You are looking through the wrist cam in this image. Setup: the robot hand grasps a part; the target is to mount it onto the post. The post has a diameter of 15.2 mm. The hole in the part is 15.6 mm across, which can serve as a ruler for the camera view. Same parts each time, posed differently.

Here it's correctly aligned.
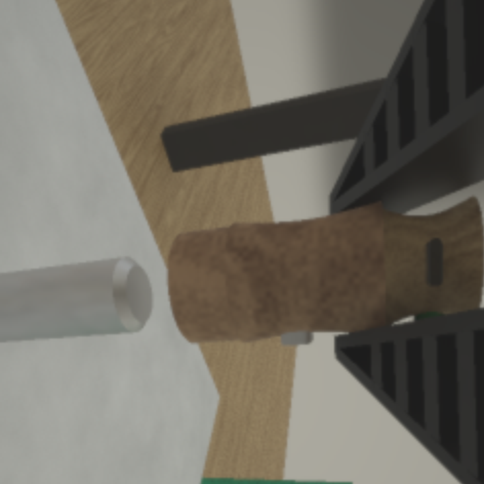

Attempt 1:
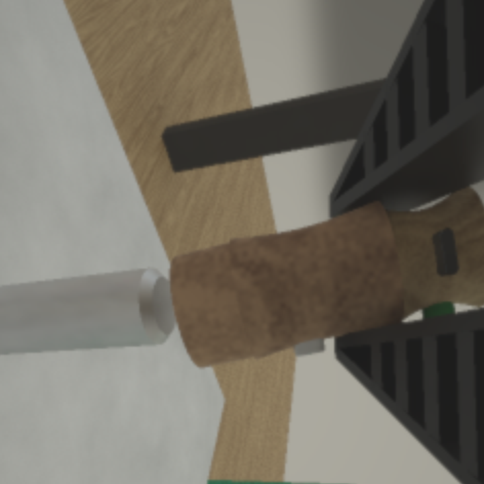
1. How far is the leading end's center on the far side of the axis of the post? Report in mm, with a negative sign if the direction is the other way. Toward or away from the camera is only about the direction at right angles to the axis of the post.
-4
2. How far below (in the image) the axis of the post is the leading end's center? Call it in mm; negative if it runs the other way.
2
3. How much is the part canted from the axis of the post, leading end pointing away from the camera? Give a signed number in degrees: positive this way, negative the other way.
-8
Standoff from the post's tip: 6 mm

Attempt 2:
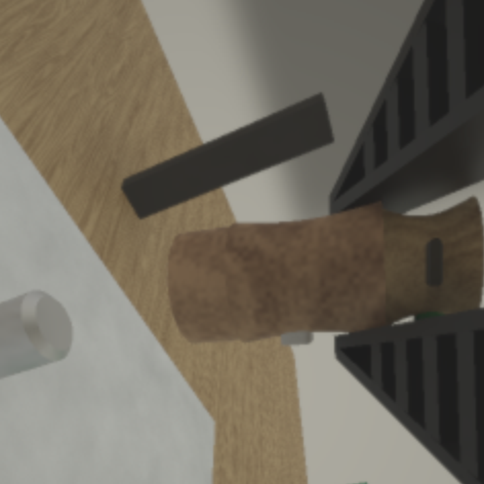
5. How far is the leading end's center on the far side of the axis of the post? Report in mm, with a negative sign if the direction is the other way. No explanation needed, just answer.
3
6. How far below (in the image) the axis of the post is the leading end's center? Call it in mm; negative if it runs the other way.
2
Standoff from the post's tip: 29 mm

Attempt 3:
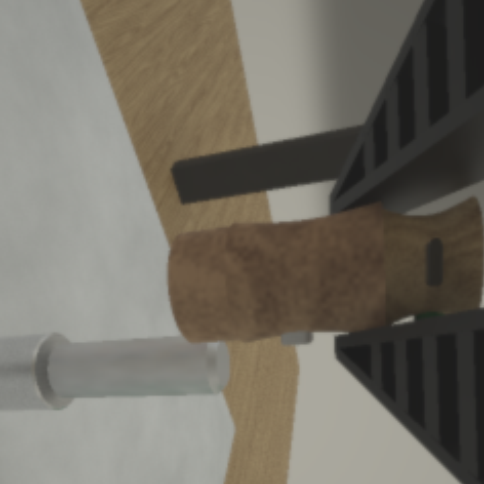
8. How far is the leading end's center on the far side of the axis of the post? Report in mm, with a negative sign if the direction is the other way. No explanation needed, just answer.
-24
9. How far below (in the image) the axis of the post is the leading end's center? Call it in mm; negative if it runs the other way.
-17
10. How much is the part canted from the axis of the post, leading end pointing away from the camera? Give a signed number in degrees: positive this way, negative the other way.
0
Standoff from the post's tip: 2 mm

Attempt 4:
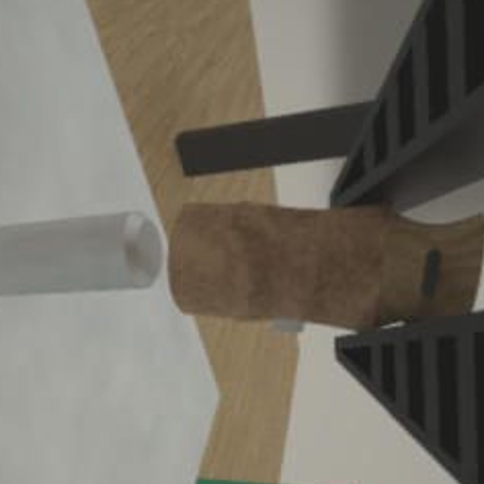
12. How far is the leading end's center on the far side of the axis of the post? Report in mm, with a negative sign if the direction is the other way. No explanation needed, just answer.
-1
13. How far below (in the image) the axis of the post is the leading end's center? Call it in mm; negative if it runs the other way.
3
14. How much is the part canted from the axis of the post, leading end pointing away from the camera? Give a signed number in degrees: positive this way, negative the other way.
2
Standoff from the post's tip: 8 mm

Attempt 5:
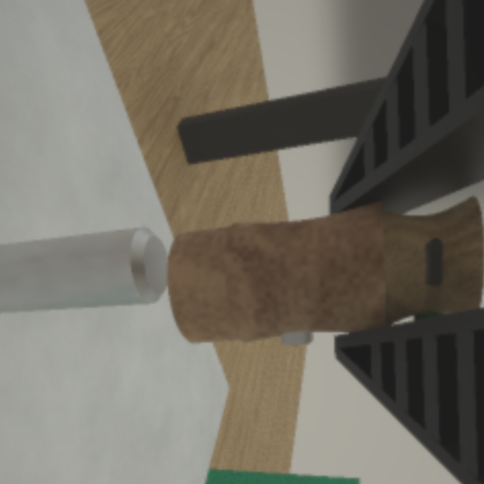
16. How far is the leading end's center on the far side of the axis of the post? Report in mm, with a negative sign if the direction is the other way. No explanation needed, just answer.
-2
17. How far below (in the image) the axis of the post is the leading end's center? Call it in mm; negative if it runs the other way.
5
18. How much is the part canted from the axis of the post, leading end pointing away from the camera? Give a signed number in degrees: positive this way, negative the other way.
-1
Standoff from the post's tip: 7 mm

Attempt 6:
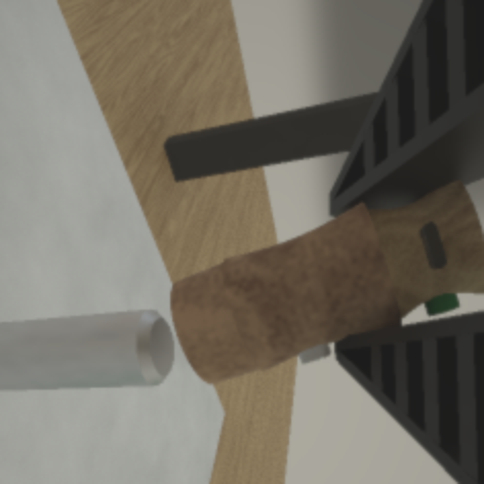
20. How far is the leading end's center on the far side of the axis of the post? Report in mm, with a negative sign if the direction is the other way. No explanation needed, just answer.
1
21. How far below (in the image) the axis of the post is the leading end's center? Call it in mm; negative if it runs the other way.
-2
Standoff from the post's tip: 7 mm
